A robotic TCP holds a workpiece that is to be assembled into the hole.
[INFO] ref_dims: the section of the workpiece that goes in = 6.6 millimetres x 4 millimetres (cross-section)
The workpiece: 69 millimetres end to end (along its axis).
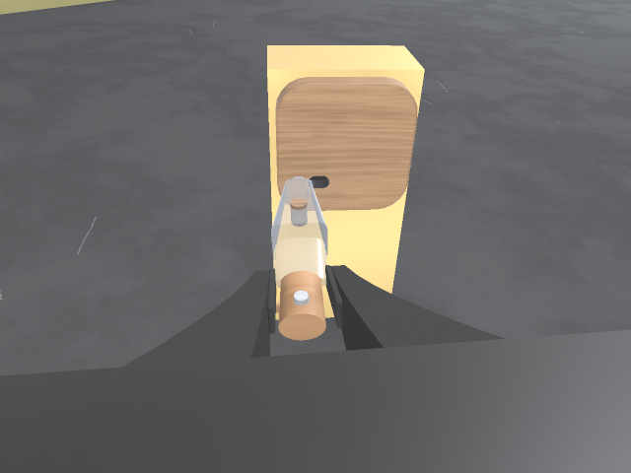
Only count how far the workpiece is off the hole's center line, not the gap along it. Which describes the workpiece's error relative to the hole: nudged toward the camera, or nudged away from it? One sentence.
It's nudged toward the camera.
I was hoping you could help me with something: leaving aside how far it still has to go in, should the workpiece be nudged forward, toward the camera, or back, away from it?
back
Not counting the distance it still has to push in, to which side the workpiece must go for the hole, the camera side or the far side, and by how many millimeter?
To the far side, 5 mm.
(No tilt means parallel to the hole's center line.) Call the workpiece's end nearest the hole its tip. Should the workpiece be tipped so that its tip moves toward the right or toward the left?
Its tip should move toward the left.
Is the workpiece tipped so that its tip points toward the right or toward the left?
Its tip points toward the right.
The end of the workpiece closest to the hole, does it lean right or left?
It leans right.
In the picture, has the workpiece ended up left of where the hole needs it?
Yes
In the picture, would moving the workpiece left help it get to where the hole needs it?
No
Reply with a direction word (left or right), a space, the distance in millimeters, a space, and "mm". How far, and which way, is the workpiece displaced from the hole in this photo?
left 7 mm
